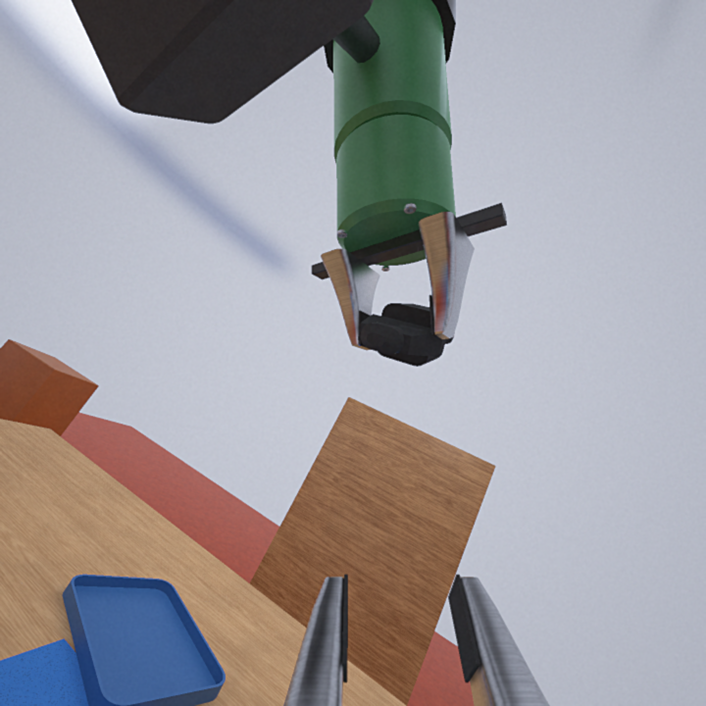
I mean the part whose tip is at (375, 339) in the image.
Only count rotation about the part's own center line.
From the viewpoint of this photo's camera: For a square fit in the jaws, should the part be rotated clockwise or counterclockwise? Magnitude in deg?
counterclockwise, 23°
